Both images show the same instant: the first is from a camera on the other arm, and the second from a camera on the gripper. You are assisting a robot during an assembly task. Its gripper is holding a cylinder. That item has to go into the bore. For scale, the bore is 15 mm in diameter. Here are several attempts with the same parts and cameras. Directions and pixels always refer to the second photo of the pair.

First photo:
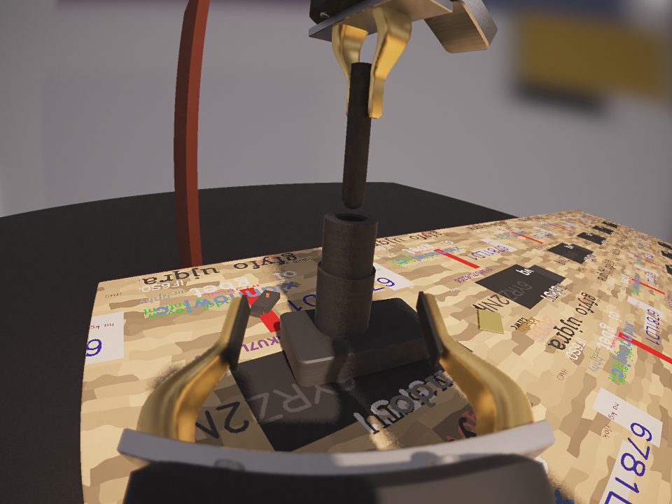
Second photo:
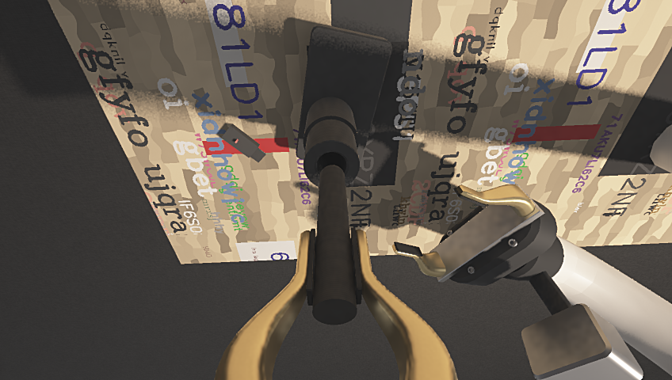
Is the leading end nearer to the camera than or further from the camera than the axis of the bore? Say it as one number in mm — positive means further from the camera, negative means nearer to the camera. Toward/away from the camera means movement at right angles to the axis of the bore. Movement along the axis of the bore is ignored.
0.1
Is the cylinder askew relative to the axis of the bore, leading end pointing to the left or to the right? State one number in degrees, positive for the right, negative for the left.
0
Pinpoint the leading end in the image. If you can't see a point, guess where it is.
(332, 171)
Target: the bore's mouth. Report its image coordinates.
(331, 166)
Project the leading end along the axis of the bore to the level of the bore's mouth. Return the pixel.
(331, 166)

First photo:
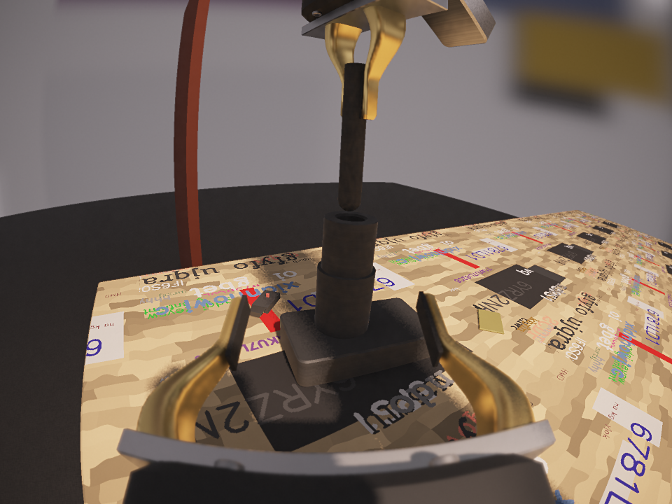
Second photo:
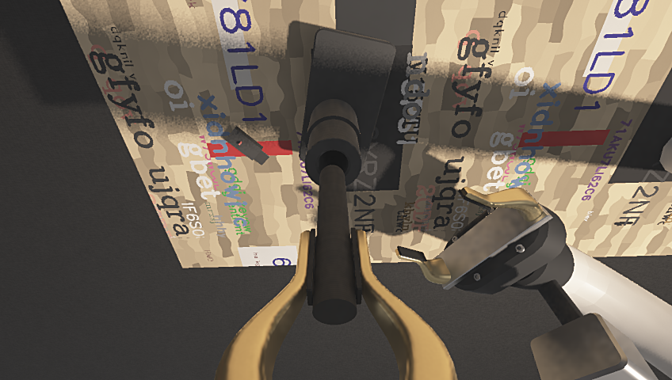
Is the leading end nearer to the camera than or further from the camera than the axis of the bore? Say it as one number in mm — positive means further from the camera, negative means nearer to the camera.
1.5
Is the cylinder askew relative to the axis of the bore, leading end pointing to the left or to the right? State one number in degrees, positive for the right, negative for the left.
-1
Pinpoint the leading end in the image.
(332, 171)
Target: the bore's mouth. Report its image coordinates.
(333, 165)
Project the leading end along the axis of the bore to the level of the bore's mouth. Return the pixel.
(332, 168)

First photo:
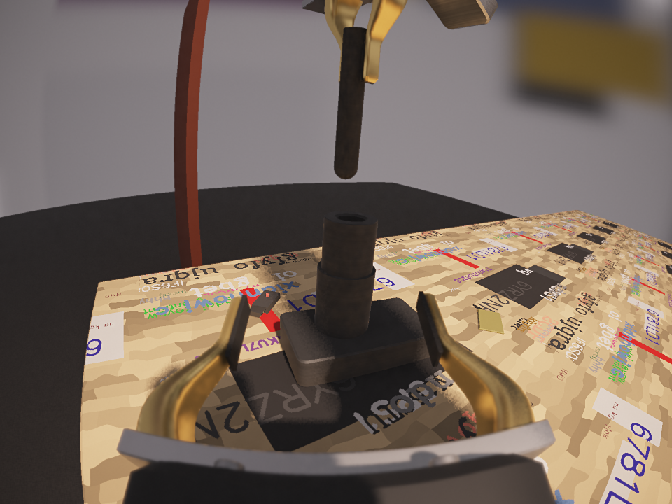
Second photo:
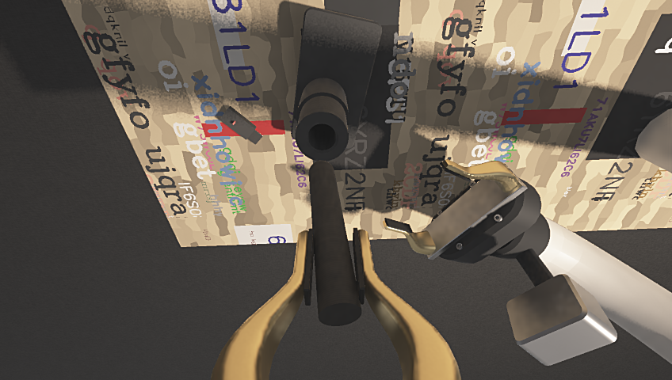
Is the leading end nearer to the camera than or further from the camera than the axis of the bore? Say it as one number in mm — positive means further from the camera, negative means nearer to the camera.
5.6
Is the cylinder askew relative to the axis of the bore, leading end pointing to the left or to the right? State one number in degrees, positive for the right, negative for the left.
-6
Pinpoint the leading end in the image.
(320, 166)
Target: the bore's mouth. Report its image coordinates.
(322, 138)
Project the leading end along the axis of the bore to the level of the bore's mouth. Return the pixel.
(321, 148)
